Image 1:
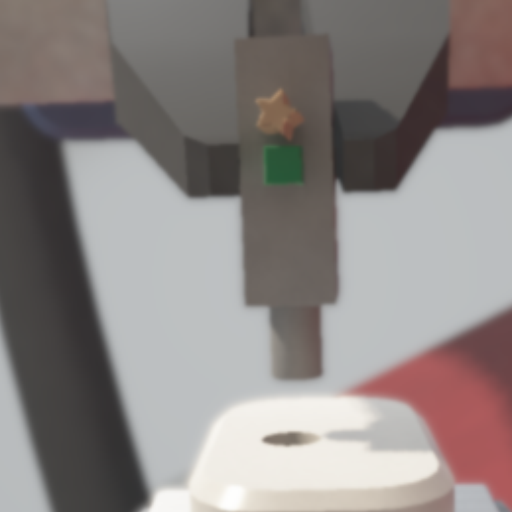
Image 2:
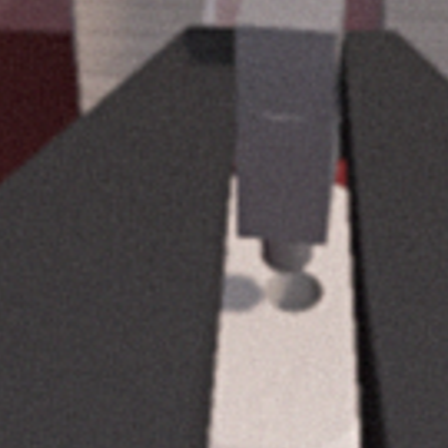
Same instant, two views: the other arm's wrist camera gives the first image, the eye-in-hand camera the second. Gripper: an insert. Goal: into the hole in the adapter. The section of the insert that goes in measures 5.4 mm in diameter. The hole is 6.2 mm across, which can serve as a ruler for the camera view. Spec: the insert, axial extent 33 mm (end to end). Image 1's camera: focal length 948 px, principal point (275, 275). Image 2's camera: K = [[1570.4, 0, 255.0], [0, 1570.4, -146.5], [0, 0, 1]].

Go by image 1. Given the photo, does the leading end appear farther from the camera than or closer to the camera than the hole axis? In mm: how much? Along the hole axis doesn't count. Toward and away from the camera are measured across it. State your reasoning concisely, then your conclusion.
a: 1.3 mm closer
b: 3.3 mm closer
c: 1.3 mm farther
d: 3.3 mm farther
Image 1: leading end at (297, 376), hole at (291, 438)
Image 2: leading end at (286, 255), hole at (293, 290)
Let g be the gap along the axis, d the offset away from image 1's camera, and s the offset to the right in image 1
s ≈ 0.8 mm
In image 1 it looks 6.3 mm out along the axis: 0.97 g + 0.24 d = 6.3
In image 2 it looks 3.4 mm out along the axis: 0.7 g - 0.72 d = 3.4
Solving: g = 6.2 mm, d = 1.3 mm
So: c
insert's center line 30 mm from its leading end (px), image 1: (287, 80)
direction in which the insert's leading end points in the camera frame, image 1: [0.03, 1.00, 0.07]
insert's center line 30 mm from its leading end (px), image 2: (292, 16)
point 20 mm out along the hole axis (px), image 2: (298, 143)
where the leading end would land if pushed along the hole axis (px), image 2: (285, 299)
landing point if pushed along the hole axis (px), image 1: (299, 435)
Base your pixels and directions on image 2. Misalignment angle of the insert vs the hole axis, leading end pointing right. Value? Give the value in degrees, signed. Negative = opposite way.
0
